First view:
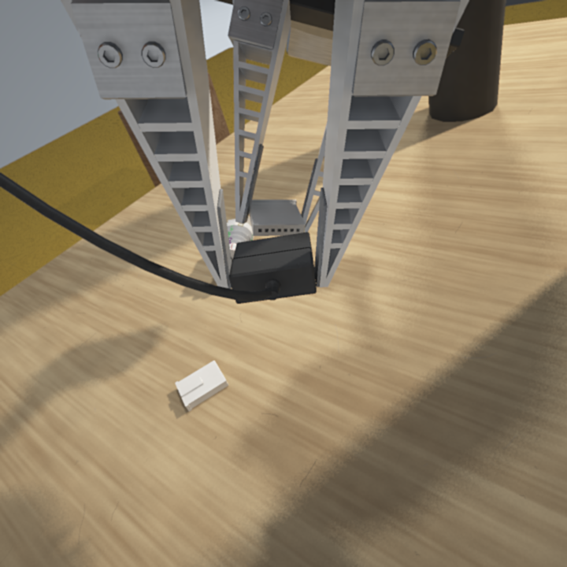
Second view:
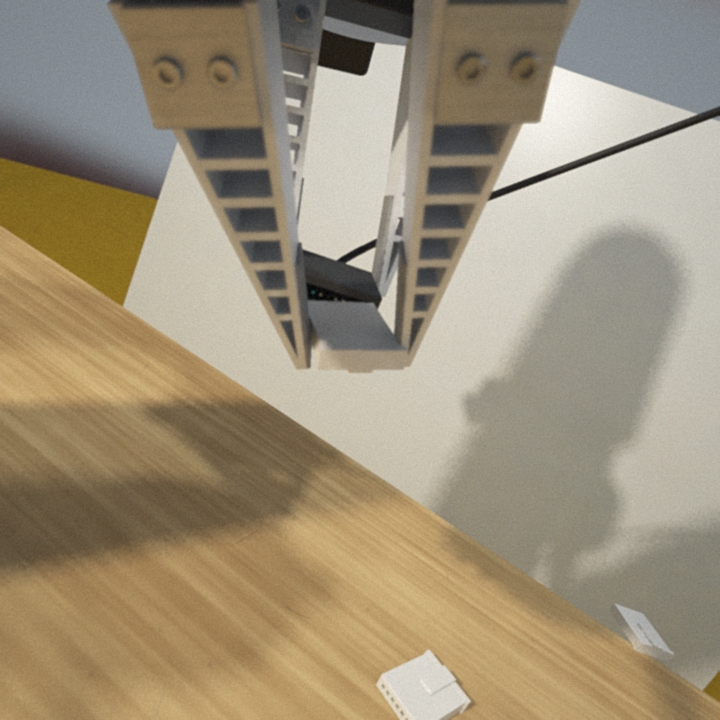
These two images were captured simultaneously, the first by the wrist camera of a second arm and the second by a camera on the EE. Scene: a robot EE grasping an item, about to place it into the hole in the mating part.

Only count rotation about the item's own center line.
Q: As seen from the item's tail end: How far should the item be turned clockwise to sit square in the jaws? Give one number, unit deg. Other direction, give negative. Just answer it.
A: -10.3
